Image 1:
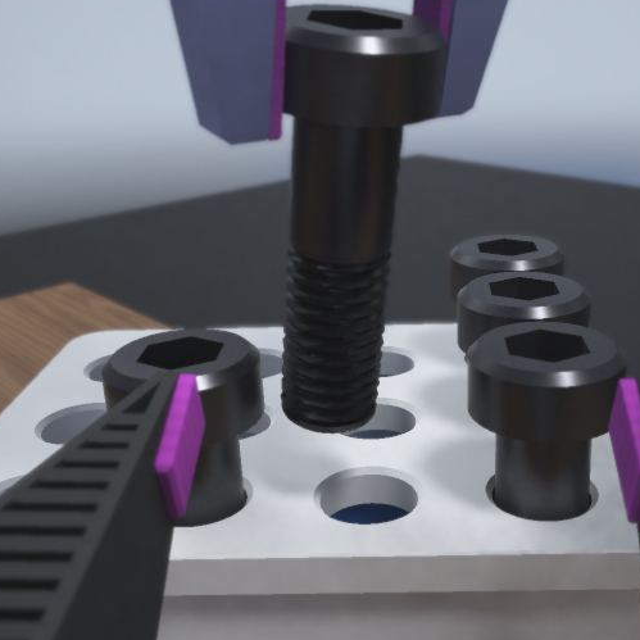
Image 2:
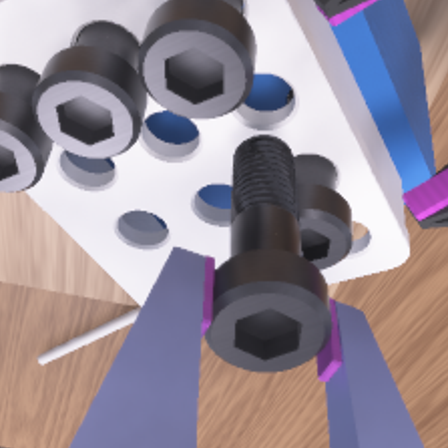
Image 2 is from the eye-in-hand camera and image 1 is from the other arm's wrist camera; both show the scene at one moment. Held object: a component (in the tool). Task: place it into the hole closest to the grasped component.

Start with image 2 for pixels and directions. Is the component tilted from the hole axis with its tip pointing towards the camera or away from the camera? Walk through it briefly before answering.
Tip at (263, 160)
50 mm back along its center line: (266, 293)
If it were straight, that would be at (248, 320)
The difference has a component of 25.3 px towards the camera
At about 2.88 px/mm, that's 25.3 / 2.88 = 8.8 mm
Its rear end leans asin(8.8 / 50) = 10° that way, so its tip points away from the camera
Final answer: away

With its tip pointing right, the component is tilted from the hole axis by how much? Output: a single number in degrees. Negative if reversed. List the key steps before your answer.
Tip at (263, 160)
50 mm back along its center line: (266, 293)
If it were straight, that would be at (248, 320)
The difference has a component of 15.0 px right
At about 4.84 px/mm, that's 15.0 / 4.84 = 3.1 mm
Its rear end leans asin(3.1 / 50) = 4° that way, so its tip points left
Final answer: -4

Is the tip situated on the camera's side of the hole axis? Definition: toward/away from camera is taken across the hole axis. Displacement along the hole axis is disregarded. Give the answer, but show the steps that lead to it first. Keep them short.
Image 2: tip at (263, 160), hole at (263, 102)
Image 1: tip at (328, 407), hole at (368, 493)
Let g be the gap along the axis, d the offset away from image 2's camera, and s the offset to the right in image 2
s ≈ 1.4 mm
In image 2 it looks 14.1 mm out along the axis: 0.61 g + 0.79 d = 14.1
In image 1 it looks 14.1 mm out along the axis: 0.86 g + 0.29 d - 0.42 s = 14.1
Solving: g = 15.0 mm, d = 6.3 mm
Final answer: no
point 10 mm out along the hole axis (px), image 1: (366, 440)
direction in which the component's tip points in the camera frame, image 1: [-0.09, 0.88, 0.47]
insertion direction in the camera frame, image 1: [0.03, 0.94, 0.34]
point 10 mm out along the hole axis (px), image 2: (261, 127)
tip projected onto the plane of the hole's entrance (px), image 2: (267, 122)
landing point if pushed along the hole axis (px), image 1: (333, 488)
